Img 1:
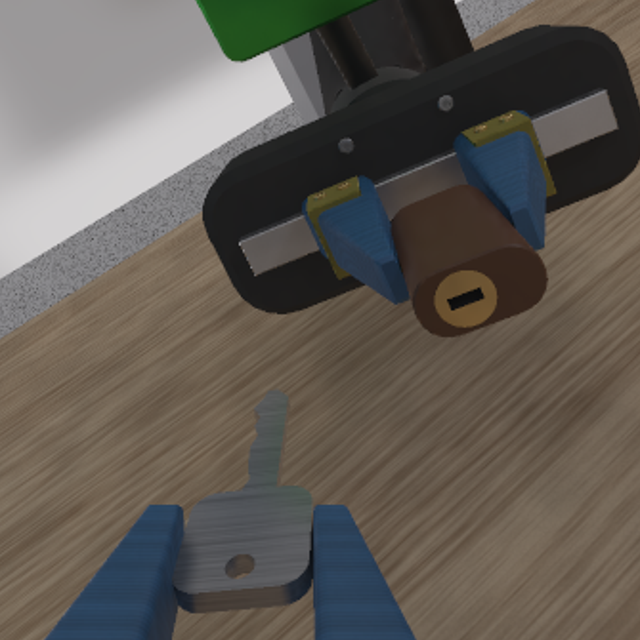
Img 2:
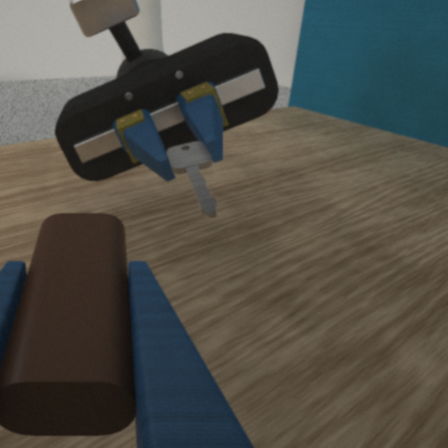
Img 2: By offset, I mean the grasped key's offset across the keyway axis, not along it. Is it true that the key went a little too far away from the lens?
Yes
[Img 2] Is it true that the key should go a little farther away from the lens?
No
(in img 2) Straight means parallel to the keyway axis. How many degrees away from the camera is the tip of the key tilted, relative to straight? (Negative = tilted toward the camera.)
2°
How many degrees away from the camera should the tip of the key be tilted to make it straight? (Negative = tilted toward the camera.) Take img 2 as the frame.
-2°
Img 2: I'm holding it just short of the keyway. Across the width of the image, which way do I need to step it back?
To the left.
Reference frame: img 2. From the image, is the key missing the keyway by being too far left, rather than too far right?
No
